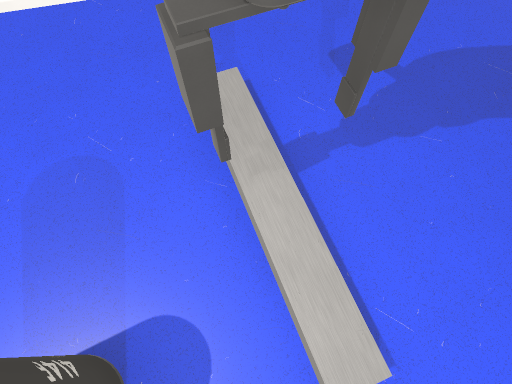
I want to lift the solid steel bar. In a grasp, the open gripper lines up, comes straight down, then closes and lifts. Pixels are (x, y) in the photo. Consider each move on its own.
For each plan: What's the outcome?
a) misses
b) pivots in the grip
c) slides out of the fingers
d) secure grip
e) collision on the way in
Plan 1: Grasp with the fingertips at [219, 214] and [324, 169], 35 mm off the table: a
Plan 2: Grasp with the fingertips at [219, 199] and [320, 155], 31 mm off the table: a
